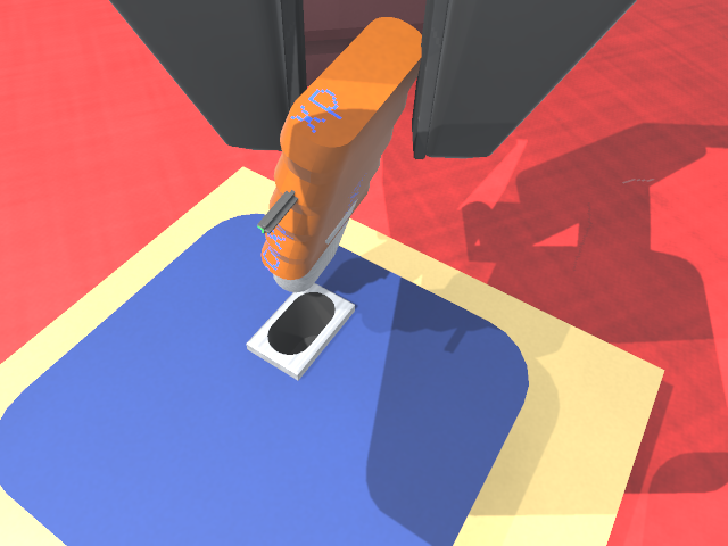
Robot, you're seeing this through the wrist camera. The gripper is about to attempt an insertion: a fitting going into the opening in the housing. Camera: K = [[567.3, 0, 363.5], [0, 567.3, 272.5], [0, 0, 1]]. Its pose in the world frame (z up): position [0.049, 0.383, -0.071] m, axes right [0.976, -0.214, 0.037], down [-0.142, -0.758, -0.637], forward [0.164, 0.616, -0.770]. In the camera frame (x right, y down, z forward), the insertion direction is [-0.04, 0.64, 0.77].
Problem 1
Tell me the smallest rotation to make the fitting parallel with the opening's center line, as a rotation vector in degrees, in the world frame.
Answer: [-15, -8, 0]
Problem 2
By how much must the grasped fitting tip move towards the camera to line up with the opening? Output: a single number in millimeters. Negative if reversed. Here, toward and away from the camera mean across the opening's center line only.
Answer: +6
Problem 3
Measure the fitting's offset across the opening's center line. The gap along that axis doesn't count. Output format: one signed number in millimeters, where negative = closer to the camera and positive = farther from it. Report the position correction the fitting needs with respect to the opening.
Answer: -6
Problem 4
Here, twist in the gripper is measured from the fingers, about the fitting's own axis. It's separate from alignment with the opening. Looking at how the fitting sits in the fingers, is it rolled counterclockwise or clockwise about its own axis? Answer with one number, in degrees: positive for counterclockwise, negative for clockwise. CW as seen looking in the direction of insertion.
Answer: -29
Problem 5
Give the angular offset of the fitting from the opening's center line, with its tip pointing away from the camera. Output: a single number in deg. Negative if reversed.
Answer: +15
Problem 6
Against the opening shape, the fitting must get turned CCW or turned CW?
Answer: CW
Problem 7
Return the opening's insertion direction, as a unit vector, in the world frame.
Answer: [0.00, 0.00, -1.00]
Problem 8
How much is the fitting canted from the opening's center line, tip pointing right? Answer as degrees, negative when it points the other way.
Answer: -10
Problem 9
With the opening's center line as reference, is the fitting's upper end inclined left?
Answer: No
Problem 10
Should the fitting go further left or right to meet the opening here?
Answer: left
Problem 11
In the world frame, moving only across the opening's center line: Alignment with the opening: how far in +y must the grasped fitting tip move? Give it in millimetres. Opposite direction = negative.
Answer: -6
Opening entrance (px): (302, 322)
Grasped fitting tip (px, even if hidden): (304, 260)
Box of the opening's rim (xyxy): [267, 292, 335, 355]
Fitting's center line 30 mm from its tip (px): (342, 140)
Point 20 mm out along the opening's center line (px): (295, 236)
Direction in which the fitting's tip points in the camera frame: [-0.23, 0.43, 0.87]
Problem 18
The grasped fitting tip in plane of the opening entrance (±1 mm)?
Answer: No
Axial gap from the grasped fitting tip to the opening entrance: 8 mm
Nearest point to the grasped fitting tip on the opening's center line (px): (299, 293)
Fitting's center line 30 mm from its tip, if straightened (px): (293, 92)
